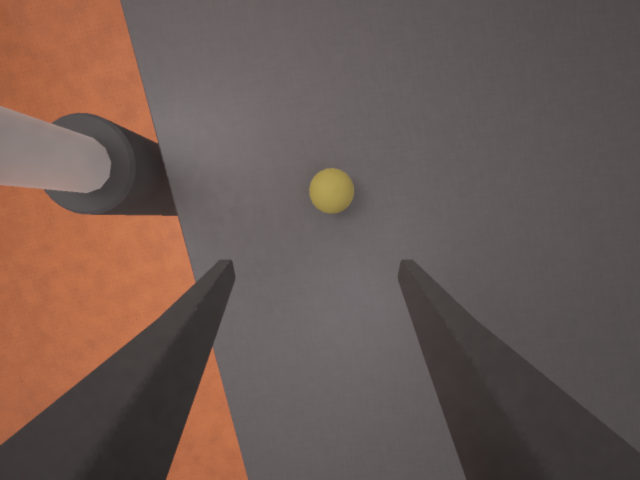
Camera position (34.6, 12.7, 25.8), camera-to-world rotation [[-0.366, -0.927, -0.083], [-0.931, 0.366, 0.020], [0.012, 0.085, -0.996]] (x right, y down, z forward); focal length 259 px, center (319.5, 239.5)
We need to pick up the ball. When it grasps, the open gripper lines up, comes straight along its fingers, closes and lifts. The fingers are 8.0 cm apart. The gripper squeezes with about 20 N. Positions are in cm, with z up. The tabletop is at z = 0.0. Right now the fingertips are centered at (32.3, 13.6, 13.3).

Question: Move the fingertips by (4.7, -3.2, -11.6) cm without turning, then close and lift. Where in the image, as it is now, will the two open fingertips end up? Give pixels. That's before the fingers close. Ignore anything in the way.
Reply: (286, 184) and (374, 184)

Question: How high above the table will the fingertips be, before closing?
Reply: 1.7 cm

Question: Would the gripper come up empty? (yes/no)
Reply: no
